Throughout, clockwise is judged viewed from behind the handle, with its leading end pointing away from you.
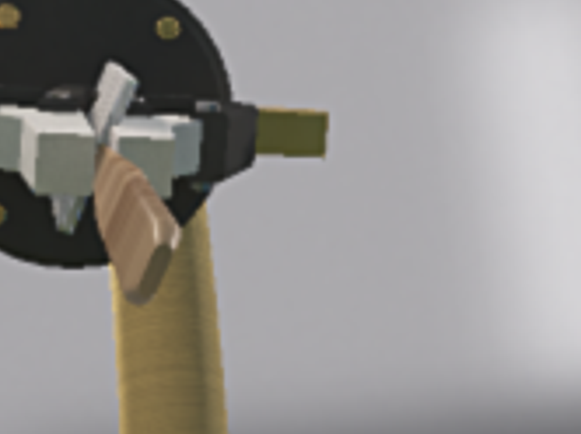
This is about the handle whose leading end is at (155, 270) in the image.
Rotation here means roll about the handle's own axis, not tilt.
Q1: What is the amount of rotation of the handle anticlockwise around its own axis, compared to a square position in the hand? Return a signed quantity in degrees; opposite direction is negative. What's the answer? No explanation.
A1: +19
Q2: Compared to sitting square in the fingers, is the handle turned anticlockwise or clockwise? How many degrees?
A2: Anticlockwise, 19°
